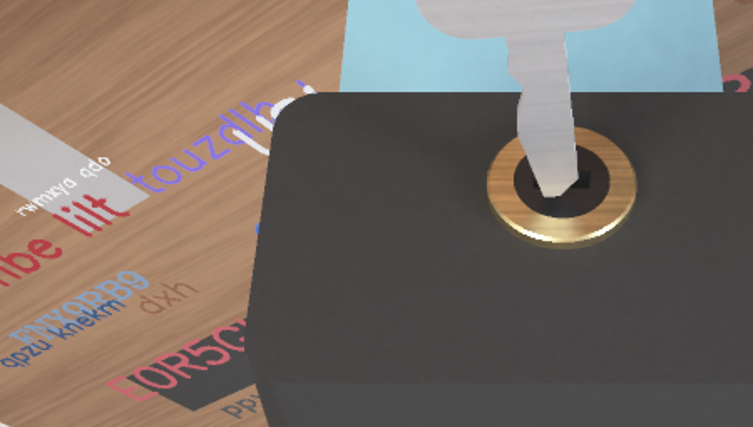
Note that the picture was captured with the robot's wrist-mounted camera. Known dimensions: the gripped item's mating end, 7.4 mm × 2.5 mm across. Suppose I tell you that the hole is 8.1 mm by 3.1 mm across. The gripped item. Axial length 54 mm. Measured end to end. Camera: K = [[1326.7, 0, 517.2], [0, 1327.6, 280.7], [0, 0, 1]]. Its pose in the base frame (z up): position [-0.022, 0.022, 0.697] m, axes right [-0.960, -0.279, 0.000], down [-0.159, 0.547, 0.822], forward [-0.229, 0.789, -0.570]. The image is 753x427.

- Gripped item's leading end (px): [552, 190]
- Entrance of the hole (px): [561, 179]
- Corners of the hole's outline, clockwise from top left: [532, 171], [590, 171], [591, 188], [532, 188]
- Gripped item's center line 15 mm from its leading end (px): [541, 105]
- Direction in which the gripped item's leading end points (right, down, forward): [0.11, 0.66, 0.74]
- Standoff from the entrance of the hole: 2 mm
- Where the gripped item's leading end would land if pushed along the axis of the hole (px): [551, 198]
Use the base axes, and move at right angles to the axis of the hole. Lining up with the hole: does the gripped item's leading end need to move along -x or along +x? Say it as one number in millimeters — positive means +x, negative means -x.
-1
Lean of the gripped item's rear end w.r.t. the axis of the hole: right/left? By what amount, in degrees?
6 deg left
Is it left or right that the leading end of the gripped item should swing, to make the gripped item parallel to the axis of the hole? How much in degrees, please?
6 deg left
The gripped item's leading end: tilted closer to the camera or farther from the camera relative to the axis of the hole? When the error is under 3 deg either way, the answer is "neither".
Closer
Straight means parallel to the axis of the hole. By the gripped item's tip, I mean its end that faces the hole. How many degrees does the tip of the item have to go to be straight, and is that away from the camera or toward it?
7°, away from the camera
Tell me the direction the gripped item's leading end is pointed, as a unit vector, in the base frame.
[-0.38, 0.92, 0.12]
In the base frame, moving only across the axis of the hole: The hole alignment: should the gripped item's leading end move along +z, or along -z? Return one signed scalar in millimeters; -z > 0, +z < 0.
3
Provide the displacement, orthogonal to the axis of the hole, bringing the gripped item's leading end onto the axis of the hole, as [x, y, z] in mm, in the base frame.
[-1.4, -0.4, -3.3]
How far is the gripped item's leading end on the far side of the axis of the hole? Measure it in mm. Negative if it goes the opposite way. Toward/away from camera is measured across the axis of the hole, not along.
-3
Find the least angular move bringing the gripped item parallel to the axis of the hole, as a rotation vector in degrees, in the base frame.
[-7, -2, -6]
